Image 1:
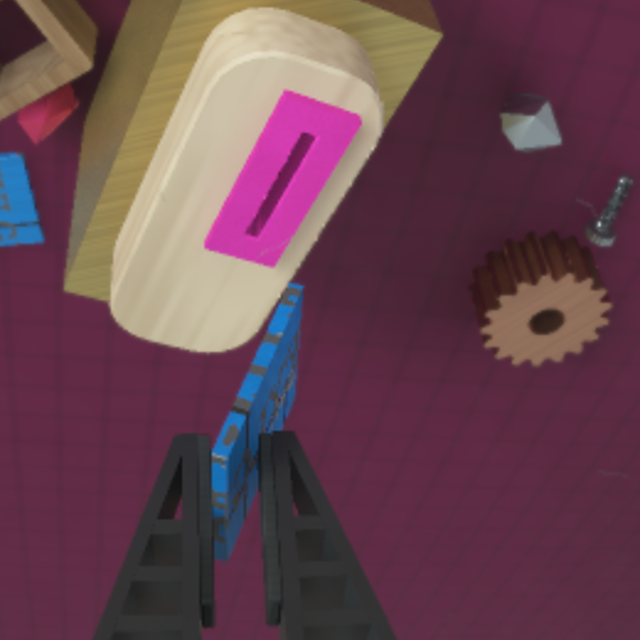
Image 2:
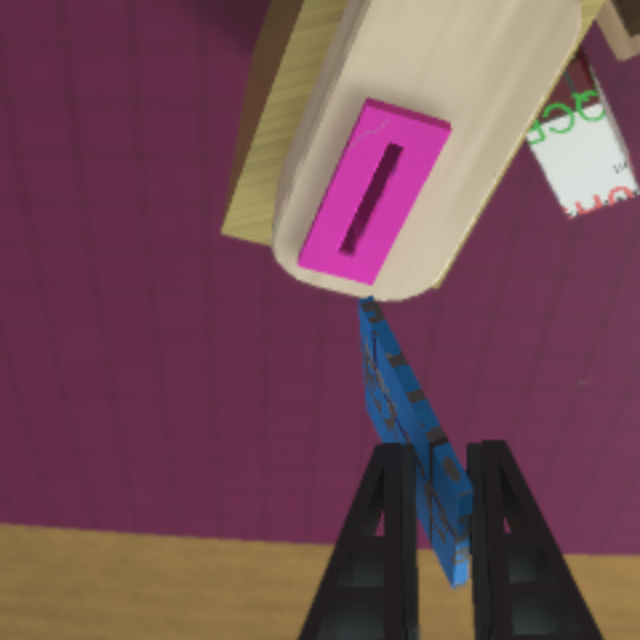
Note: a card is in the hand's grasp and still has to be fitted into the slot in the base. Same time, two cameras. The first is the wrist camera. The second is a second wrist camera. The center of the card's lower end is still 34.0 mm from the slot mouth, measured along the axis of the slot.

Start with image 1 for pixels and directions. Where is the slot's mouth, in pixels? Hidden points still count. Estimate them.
(279, 188)
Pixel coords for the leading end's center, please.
(292, 342)
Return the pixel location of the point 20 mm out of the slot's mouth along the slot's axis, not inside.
(288, 269)
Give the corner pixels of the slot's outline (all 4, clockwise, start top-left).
(303, 133), (316, 138), (258, 239), (245, 235)
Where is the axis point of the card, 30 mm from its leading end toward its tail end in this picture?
(224, 500)
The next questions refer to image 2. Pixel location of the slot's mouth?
(369, 202)
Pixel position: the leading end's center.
(369, 354)
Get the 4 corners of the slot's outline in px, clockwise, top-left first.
(388, 143), (403, 148), (352, 255), (338, 252)
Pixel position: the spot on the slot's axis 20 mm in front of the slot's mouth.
(368, 290)
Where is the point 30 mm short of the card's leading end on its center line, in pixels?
(456, 531)
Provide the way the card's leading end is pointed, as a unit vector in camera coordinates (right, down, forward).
[-0.38, -0.74, 0.55]
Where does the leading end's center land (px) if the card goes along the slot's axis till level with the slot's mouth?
(371, 195)
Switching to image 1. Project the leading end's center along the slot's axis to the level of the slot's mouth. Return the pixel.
(277, 195)
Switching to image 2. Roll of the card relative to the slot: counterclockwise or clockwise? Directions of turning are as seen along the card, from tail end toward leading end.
counterclockwise
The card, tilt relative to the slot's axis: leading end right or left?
left
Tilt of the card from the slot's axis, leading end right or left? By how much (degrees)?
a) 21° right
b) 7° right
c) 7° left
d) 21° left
d
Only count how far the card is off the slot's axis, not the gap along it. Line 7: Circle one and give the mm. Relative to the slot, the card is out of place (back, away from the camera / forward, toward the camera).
Forward, toward the camera, 1.5 mm
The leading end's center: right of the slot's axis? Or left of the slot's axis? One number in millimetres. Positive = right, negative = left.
0.2
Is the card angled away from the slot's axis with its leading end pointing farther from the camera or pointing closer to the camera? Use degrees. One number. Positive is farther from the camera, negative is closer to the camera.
-1
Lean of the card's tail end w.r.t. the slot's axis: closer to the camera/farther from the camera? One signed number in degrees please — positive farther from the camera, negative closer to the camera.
1
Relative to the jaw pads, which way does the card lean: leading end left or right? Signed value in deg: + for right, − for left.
-21
